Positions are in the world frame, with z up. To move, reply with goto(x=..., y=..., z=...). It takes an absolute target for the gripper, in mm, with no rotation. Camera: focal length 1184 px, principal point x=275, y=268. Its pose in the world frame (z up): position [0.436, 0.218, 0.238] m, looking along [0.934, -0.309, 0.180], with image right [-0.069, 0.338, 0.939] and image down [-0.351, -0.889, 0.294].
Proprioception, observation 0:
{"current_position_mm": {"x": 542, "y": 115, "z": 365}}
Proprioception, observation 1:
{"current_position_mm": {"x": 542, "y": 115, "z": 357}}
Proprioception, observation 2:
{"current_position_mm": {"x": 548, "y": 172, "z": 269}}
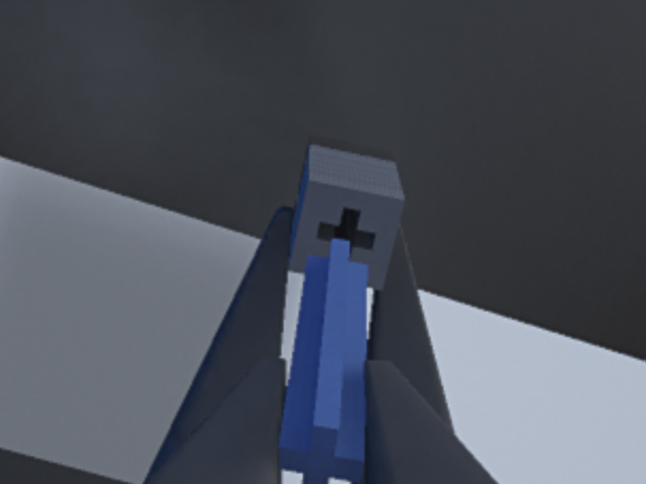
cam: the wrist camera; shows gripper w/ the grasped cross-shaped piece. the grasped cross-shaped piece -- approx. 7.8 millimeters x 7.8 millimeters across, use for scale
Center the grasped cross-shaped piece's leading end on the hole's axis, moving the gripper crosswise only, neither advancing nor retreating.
goto(x=548, y=173, z=270)
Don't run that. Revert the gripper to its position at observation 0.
goto(x=542, y=115, z=365)
